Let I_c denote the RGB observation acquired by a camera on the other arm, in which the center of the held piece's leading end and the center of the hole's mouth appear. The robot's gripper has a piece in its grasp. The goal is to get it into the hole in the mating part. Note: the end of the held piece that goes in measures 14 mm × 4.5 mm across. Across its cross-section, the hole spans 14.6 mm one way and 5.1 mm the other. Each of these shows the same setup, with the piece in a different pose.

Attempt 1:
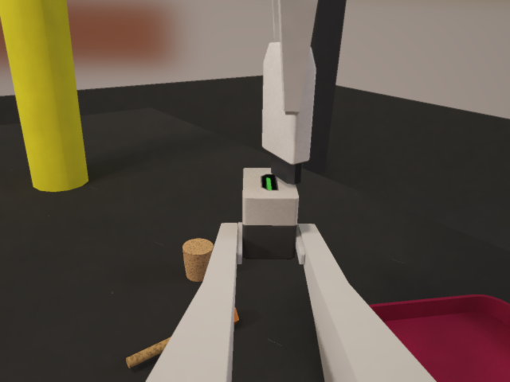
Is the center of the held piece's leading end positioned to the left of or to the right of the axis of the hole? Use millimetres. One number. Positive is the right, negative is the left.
5.1
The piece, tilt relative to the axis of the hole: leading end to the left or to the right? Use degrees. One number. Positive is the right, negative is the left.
0
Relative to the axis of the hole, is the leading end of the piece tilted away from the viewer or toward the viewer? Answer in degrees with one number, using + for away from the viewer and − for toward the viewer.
3
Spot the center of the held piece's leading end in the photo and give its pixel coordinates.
[283, 177]
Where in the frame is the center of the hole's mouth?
[269, 181]
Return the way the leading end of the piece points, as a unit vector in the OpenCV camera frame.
[-0.01, 0.89, 0.46]

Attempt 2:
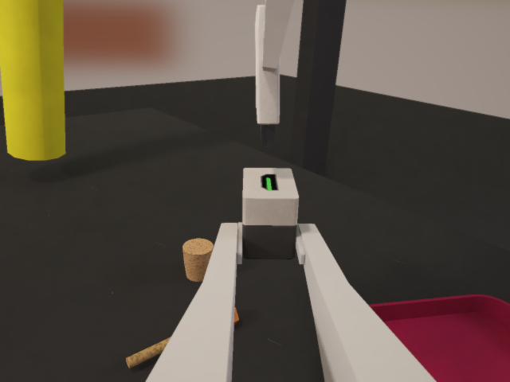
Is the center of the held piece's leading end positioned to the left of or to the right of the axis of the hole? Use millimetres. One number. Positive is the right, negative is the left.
-1.1
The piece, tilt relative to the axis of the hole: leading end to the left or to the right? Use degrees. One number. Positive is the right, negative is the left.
2
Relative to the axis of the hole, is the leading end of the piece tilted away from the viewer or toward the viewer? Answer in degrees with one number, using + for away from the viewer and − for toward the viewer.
2
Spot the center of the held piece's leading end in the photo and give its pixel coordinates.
[267, 141]
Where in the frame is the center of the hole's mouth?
[269, 181]
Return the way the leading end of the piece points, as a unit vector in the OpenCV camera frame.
[0.02, 0.90, 0.44]

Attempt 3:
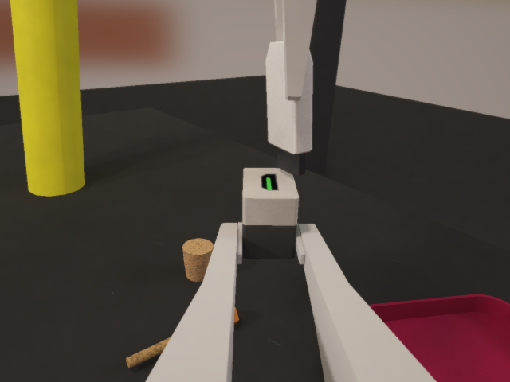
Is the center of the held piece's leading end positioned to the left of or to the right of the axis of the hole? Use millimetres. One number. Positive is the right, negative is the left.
7.2
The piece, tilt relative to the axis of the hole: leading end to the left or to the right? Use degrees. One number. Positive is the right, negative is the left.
4
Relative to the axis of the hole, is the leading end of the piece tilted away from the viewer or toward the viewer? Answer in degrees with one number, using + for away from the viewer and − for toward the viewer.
-1
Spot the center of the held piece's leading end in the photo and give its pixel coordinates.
[289, 169]
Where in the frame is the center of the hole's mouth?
[269, 181]
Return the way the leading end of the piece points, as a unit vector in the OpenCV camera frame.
[0.04, 0.92, 0.39]

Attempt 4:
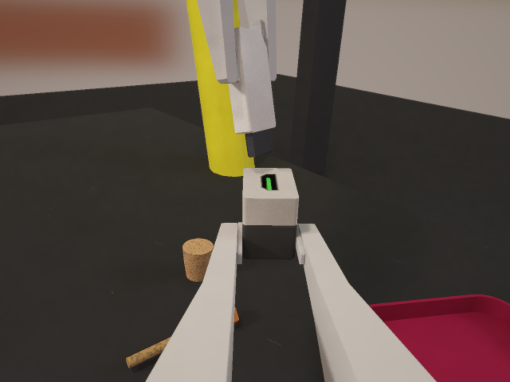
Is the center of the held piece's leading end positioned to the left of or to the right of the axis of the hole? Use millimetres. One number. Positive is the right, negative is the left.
-3.8
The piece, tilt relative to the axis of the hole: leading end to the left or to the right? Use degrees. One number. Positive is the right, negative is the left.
9
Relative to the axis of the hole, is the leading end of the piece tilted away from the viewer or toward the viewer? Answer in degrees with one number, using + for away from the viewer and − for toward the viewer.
-12
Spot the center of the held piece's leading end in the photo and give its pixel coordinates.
[259, 154]
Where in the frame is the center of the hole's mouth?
[269, 181]
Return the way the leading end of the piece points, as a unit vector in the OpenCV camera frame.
[0.13, 0.97, 0.21]

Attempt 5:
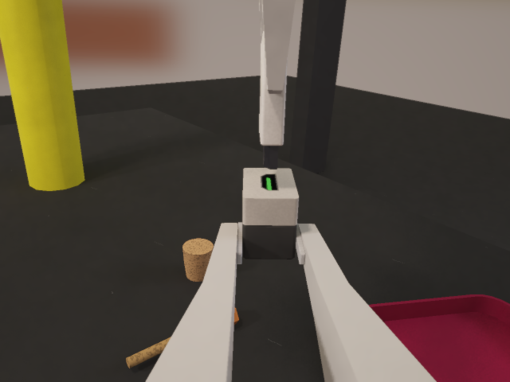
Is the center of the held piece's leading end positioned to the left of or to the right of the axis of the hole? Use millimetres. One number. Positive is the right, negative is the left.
0.0
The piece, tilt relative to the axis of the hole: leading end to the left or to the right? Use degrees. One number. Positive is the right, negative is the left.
0
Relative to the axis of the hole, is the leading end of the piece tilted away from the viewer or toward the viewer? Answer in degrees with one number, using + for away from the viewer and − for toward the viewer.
0
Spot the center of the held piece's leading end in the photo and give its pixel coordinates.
[269, 162]
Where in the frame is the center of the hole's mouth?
[269, 181]
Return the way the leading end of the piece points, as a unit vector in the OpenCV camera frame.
[-0.02, 0.91, 0.41]
